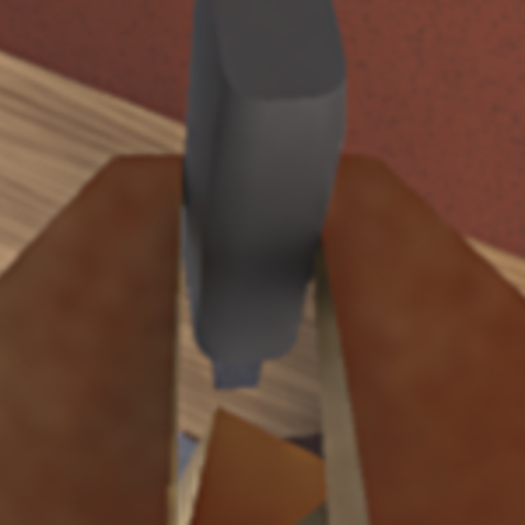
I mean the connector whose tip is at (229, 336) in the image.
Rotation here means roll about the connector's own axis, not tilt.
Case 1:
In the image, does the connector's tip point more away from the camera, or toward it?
away

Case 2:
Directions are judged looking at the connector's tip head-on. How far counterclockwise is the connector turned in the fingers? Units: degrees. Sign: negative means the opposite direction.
-7

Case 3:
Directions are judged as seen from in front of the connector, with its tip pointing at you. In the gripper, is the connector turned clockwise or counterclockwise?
clockwise
